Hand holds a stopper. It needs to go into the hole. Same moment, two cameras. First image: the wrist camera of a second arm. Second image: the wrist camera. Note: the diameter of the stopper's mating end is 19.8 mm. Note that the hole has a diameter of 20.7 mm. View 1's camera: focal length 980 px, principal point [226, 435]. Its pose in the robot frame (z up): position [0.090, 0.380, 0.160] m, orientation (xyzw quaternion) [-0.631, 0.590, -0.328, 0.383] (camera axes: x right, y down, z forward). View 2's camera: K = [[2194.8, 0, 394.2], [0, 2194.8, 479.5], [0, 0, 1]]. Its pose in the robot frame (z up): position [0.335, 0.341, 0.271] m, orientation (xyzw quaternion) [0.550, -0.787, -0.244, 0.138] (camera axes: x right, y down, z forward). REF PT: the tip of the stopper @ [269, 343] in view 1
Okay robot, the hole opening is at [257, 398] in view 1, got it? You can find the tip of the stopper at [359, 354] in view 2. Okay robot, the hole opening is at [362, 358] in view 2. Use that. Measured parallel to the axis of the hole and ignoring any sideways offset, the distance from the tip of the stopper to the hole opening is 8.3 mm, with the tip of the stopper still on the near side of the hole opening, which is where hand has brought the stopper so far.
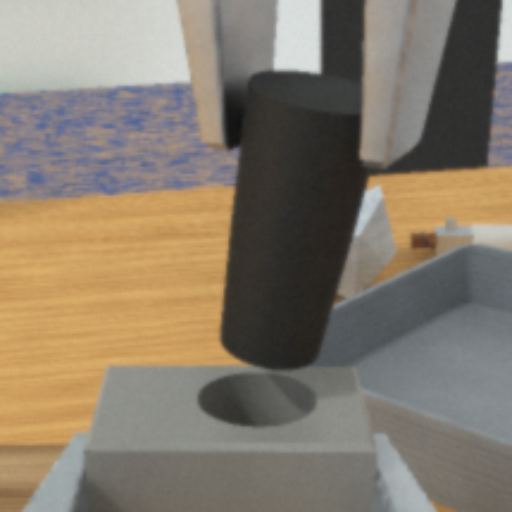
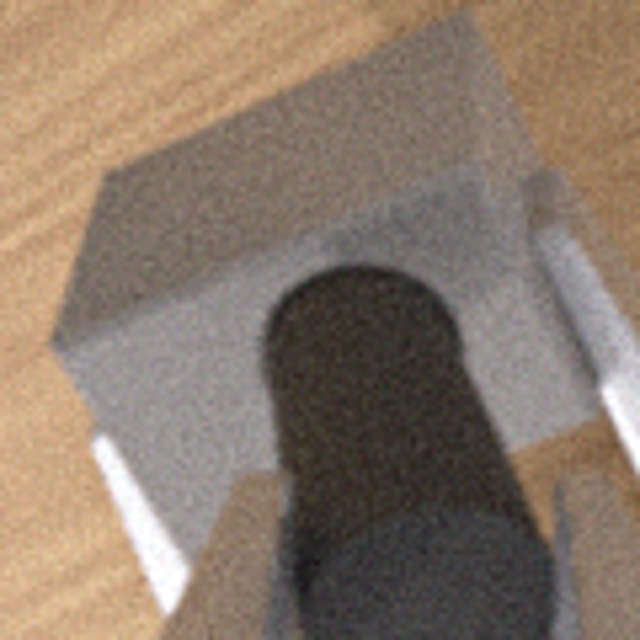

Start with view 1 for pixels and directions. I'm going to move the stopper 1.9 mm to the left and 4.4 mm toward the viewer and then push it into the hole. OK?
No. Swing the stopper's rear end 8° to the left and 5° away from the viewer, pivoting on its leading end. Then make that move, and slide it straight in.
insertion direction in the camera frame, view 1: [0.00, 0.87, 0.49]
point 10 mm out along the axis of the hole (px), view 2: [359, 408]
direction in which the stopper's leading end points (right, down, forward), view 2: [-0.15, -0.53, 0.83]
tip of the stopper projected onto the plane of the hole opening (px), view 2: [361, 315]
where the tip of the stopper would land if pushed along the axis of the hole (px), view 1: [268, 387]
